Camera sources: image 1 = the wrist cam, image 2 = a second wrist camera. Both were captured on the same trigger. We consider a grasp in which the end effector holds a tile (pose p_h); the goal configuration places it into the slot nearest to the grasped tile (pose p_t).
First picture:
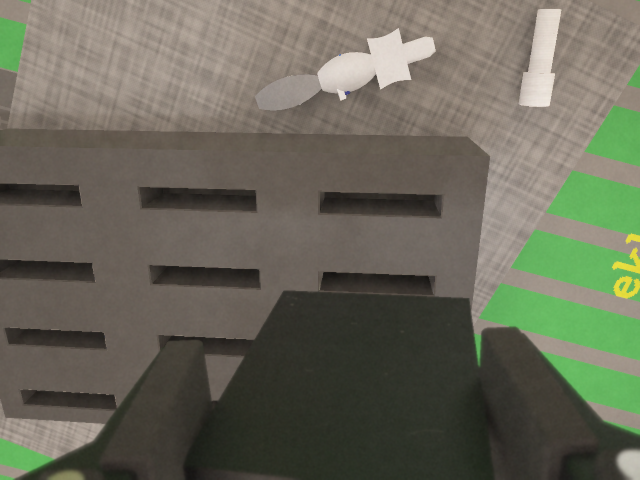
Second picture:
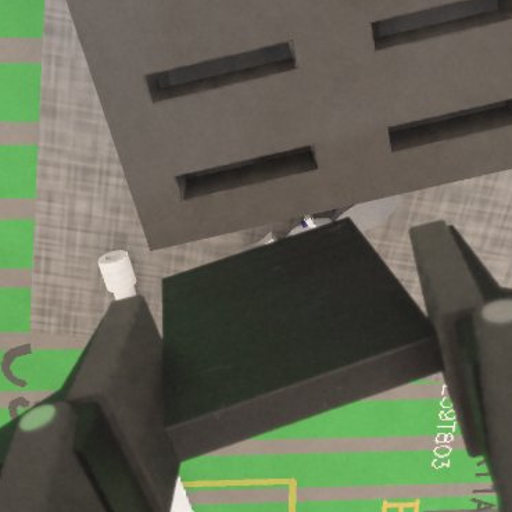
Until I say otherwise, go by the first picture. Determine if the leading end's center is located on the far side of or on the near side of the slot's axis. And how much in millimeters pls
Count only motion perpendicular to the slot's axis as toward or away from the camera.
Far side, 3 mm

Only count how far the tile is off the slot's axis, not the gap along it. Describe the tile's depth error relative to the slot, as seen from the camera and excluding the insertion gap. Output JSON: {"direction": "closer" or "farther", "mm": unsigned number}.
{"direction": "farther", "mm": 3}

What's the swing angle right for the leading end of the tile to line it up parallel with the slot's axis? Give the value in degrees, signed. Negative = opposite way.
-7

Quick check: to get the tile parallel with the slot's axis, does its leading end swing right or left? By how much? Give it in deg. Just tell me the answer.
Left, 7 deg

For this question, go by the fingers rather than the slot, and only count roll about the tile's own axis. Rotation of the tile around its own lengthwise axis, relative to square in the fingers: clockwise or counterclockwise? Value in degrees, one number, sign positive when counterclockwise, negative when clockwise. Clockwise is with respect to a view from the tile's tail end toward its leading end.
0

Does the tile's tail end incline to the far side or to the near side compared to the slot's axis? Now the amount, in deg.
Far side, 1 deg

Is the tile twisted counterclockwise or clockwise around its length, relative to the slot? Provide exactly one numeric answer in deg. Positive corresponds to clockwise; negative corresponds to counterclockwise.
-3

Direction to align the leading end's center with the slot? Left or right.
Right

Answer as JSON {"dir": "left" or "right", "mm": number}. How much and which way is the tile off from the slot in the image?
{"dir": "left", "mm": 3}
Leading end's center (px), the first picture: (373, 306)
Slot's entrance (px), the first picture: (380, 204)
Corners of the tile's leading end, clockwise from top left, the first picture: (283, 289), (469, 297), (467, 323), (286, 313)
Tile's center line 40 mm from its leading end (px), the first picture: (345, 433)
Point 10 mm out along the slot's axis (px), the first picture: (380, 213)
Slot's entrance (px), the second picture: (247, 173)
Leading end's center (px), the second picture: (260, 260)
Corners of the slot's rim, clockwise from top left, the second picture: (175, 177), (313, 145), (318, 169), (182, 200)
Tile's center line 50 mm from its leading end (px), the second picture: (306, 389)
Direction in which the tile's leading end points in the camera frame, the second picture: [-0.18, -0.37, 0.91]
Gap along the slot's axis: 70 mm
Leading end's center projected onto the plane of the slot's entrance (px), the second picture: (253, 161)
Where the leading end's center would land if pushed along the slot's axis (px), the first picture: (371, 212)
